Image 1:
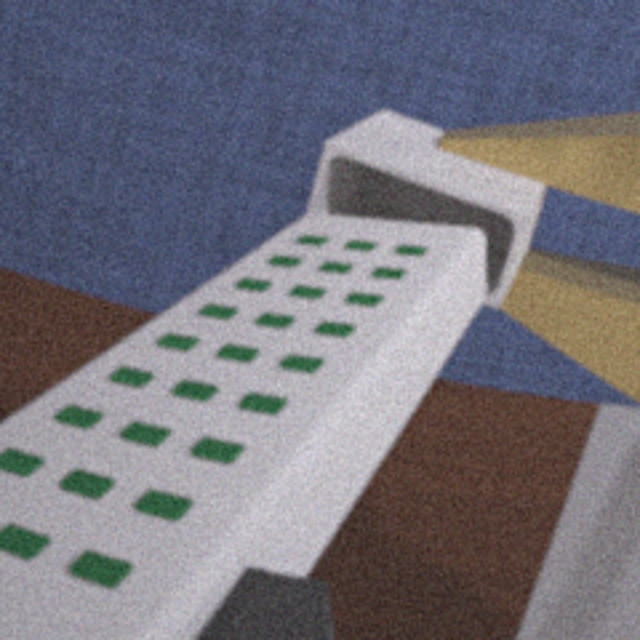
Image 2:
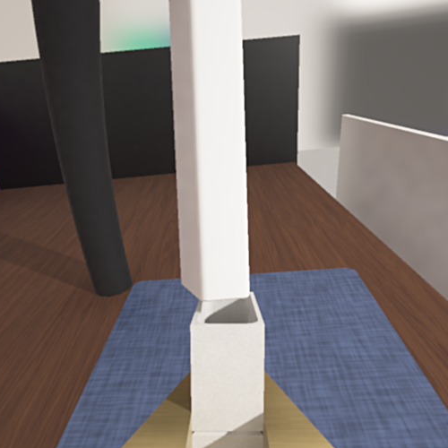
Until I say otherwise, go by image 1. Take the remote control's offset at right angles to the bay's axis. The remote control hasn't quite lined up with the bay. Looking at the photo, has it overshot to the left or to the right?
It has overshot to the left.
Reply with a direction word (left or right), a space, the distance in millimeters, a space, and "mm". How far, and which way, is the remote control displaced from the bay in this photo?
left 3 mm
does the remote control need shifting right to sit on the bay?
yes
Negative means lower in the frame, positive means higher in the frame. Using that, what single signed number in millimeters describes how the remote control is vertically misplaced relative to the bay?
-5 mm
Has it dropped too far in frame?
Yes
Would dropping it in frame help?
No
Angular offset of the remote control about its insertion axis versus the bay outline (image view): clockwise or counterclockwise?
counterclockwise
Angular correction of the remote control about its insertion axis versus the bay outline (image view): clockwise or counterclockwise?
clockwise
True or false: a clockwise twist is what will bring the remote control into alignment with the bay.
True
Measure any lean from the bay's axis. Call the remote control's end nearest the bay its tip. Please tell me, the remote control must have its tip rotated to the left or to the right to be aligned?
To the left.
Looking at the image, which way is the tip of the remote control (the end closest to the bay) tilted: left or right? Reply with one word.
right
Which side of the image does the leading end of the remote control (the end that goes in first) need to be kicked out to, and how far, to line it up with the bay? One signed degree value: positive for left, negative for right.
3°
